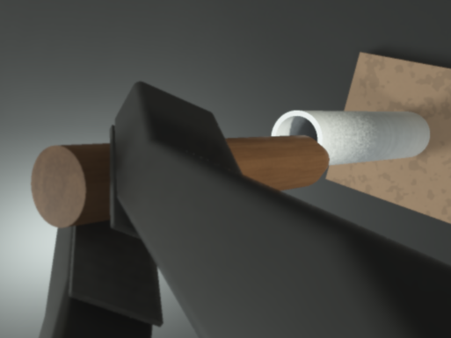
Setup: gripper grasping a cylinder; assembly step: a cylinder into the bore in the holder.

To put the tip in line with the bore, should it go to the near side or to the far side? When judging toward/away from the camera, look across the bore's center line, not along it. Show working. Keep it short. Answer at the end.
Tip at [314, 159], bore at [295, 139]
Gap along the axis ≈ 15.1 mm
Pushed straight in, it lands at [346, 156]
Its miss has a component of 49.1 px to the near side
Scale that way ≈ 3.45 px/mm
Offset = 49.1 / 3.45 = 14.2 mm
Final answer: far side
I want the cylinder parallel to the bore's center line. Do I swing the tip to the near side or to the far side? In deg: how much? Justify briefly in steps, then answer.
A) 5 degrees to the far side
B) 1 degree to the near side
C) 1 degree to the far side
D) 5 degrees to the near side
If it were straight, the cylinder would be seen about 31° from end-on
It's seen about 26° from end-on
Its back end leans 31 - 26 = 5° to the near side, so its tip points to the far side
Final answer: D
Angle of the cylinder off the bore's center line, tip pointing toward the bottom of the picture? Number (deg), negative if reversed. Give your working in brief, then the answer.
Tip at [314, 159]
50 mm back along its center line: [189, 172]
If it were straight, that would be at [171, 171]
The difference has a component of 1.7 px toward the bottom of the picture
At about 5.37 px/mm, that's 1.7 / 5.37 = 0.3 mm
Its back end leans asin(0.3 / 50) = 0° that way
Final answer: 0
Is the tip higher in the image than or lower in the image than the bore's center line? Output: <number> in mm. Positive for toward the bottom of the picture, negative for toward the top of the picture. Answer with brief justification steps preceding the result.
Tip at [314, 159], bore at [295, 139]
Gap along the axis ≈ 15.1 mm
Pushed straight in, it lands at [346, 156]
Its miss has a component of 20.3 px toward the bottom of the picture
Scale that way ≈ 3.76 px/mm
Offset = 20.3 / 3.76 = 5.4 mm
Final answer: 5.4
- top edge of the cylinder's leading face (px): [313, 144]
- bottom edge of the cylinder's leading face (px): [315, 174]
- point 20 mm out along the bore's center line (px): [251, 141]
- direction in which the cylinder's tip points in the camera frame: [0.70, -0.06, 0.71]
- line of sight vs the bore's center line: 32 degrees
